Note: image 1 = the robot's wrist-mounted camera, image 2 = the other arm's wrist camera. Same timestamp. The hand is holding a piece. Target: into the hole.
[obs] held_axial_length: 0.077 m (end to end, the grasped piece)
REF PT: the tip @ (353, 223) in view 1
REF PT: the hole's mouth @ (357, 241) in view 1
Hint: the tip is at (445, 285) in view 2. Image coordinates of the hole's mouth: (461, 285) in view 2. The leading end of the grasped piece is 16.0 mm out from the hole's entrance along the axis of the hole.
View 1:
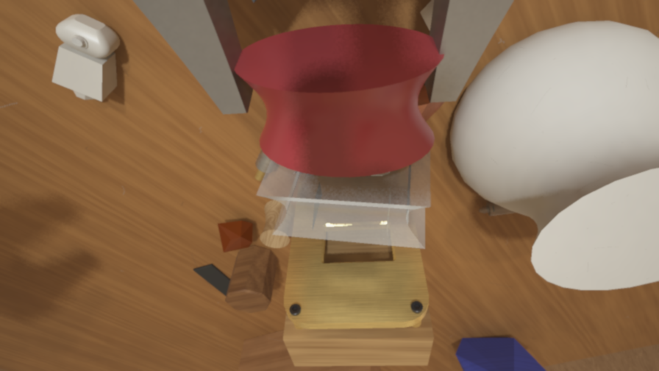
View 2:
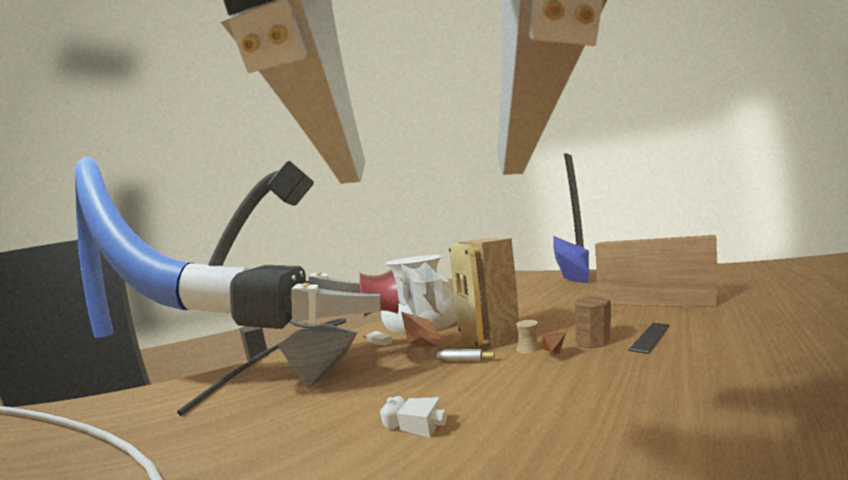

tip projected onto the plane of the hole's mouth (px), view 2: (461, 282)
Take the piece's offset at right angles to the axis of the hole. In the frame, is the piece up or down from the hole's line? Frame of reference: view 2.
It's up from the line in the frame.
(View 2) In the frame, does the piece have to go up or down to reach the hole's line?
It has to go down in the frame.
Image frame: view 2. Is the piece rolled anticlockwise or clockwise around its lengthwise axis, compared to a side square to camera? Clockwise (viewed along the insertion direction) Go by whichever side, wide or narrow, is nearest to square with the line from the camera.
clockwise
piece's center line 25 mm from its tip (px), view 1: (348, 183)
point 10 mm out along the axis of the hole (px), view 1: (356, 227)
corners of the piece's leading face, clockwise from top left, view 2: (441, 274), (449, 281), (449, 297), (441, 289)
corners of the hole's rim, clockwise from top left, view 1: (324, 225), (389, 222), (393, 259), (323, 261)
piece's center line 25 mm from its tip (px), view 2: (418, 288)
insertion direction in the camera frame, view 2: [0.97, -0.13, 0.21]
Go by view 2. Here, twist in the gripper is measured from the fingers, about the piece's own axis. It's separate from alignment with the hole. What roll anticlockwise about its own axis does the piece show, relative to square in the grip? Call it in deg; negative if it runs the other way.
-9
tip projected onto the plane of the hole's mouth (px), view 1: (355, 246)
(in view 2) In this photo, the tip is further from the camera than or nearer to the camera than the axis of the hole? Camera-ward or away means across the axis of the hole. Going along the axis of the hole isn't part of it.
nearer
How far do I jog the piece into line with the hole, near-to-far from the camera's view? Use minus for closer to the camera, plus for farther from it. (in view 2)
+1.5 mm
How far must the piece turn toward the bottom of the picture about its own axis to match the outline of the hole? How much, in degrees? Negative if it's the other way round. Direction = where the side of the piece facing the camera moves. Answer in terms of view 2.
-9
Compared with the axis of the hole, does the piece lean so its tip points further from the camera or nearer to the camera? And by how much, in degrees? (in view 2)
further, 2 degrees
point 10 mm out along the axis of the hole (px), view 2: (451, 287)
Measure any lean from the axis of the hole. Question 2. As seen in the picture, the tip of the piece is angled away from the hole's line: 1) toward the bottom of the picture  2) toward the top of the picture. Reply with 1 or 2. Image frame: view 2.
1
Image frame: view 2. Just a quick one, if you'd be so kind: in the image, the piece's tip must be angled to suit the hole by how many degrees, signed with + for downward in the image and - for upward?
-3°
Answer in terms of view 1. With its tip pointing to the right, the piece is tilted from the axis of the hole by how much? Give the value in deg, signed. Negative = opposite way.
1
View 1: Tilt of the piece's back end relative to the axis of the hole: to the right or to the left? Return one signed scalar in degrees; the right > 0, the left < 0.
-1
